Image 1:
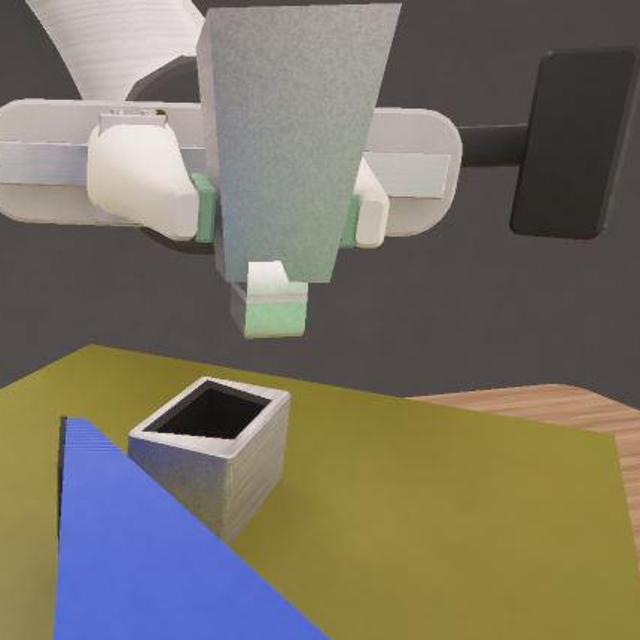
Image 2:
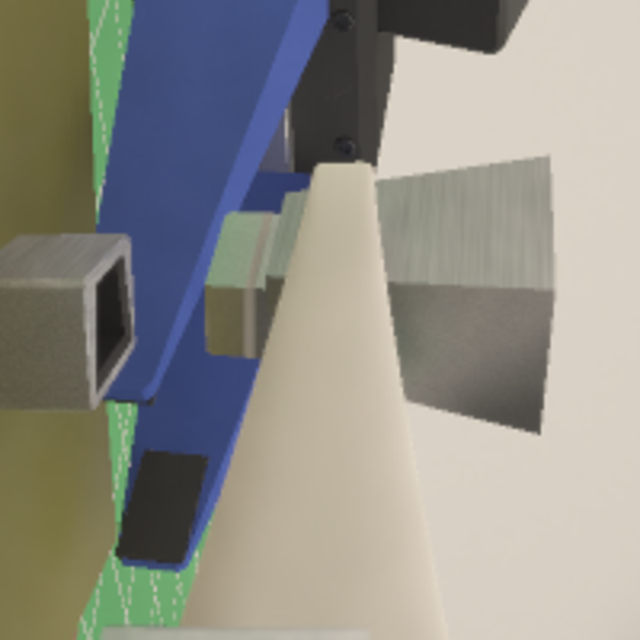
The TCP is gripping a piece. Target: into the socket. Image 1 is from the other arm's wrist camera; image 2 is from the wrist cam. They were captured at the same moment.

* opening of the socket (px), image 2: [113, 316]
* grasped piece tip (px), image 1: [265, 326]
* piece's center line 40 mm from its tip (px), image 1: [283, 50]
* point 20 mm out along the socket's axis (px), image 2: [260, 316]
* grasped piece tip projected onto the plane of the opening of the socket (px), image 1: [256, 413]
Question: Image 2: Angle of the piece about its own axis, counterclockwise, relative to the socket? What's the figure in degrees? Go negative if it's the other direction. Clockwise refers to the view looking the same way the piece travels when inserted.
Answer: 25
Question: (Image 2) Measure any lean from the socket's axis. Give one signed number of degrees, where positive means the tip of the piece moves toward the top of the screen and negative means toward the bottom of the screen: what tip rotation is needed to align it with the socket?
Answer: -4
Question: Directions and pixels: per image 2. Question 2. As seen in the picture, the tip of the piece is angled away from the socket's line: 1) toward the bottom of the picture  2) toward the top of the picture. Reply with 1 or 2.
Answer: 2
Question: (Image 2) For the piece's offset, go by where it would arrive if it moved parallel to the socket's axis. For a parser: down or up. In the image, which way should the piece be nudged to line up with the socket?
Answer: down
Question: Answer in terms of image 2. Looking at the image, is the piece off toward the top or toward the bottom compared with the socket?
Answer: It's off toward the top of the image.
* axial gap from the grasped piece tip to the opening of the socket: 15 mm
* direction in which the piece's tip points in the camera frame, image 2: [-1.00, -0.05, 0.06]
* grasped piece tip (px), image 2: [217, 274]
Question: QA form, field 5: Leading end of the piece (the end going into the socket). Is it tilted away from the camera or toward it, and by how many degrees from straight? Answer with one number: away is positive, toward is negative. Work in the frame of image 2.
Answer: 3°
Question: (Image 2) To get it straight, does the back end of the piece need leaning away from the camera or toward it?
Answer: Away from the camera
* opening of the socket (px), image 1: [214, 410]
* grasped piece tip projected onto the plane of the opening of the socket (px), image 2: [107, 275]
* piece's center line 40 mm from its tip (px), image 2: [523, 290]
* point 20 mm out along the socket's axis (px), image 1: [224, 292]
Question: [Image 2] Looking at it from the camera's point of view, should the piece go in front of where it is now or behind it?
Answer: behind
